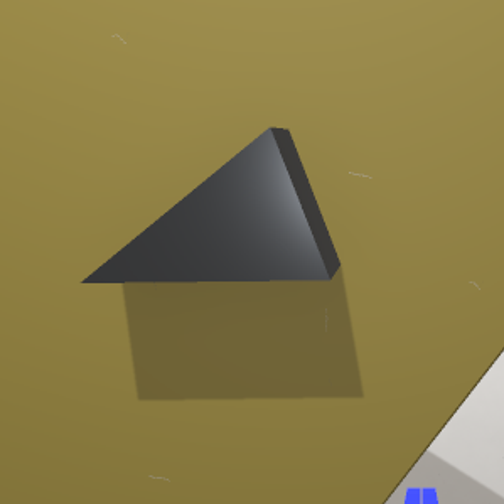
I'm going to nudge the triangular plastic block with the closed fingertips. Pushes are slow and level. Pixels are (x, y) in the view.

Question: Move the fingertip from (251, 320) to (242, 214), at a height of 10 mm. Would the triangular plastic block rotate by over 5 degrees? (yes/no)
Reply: no
